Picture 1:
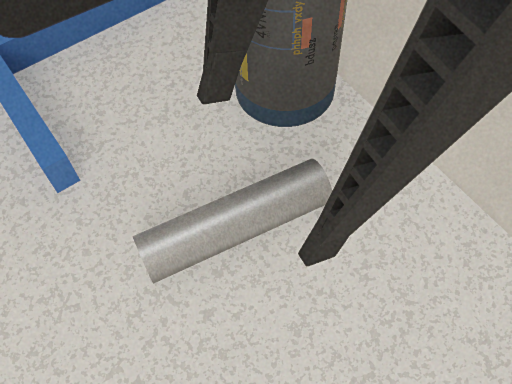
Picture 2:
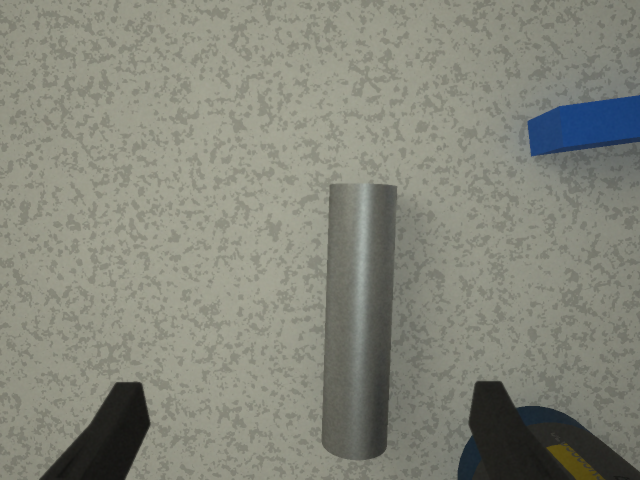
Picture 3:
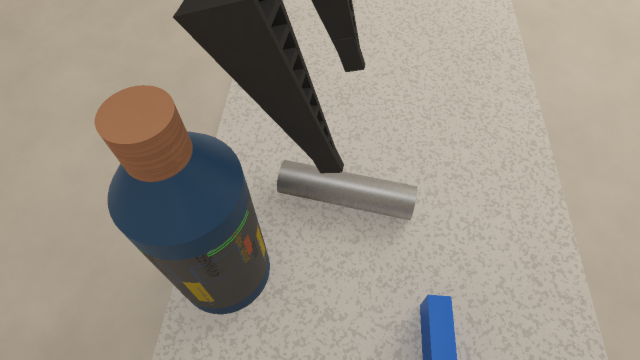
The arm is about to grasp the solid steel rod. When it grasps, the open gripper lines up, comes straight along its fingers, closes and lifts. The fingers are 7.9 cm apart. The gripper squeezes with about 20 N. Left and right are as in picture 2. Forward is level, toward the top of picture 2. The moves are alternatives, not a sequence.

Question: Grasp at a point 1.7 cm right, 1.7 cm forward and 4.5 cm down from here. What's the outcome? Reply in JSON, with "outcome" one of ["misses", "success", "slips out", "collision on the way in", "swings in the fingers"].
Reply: {"outcome": "misses"}

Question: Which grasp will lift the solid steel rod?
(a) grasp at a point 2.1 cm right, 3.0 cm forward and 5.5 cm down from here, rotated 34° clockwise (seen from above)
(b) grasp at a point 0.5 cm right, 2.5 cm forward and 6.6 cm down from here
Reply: (b)

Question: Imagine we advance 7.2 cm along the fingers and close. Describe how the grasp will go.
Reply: It's held firmly, and lifts cleanly.

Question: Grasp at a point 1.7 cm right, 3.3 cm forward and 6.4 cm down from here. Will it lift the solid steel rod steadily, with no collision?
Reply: Yes

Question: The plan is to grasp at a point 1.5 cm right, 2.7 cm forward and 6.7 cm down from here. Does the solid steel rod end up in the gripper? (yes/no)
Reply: yes

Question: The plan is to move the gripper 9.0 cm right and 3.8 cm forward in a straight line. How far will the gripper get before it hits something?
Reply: All the way

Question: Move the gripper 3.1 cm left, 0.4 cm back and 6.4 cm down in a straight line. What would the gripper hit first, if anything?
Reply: The solid steel rod
